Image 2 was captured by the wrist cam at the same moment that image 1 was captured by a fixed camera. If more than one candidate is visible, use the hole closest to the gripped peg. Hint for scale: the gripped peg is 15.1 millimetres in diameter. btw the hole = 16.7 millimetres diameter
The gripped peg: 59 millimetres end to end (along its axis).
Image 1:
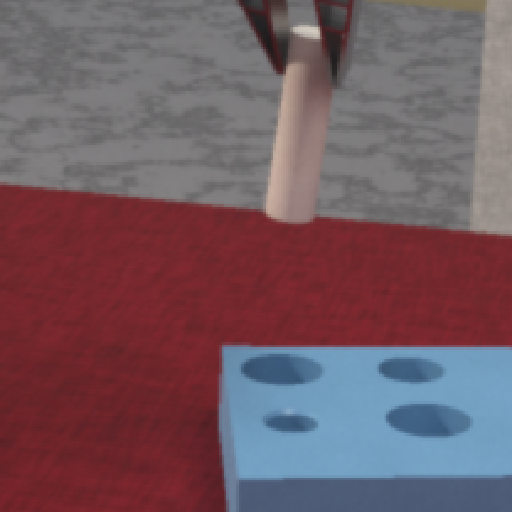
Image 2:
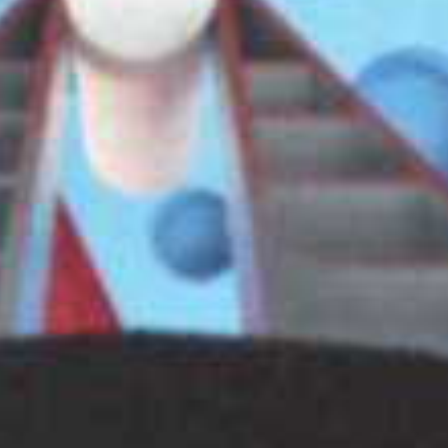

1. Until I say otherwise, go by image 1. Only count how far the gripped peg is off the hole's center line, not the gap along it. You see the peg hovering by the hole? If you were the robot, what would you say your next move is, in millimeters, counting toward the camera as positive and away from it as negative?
-1.1 mm
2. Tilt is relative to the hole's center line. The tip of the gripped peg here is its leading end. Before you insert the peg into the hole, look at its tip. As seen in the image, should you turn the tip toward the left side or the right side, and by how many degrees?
The right side, 5 degrees
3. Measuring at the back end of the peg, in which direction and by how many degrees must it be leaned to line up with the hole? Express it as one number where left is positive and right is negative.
+5°
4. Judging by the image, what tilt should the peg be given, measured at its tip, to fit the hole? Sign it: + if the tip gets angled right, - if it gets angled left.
5°
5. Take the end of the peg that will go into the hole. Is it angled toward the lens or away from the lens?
Away from the lens
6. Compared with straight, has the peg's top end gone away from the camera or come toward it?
Toward
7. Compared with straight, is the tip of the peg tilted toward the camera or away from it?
The tip is tilted 2° away from the camera.
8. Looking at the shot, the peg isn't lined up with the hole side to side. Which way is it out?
Left
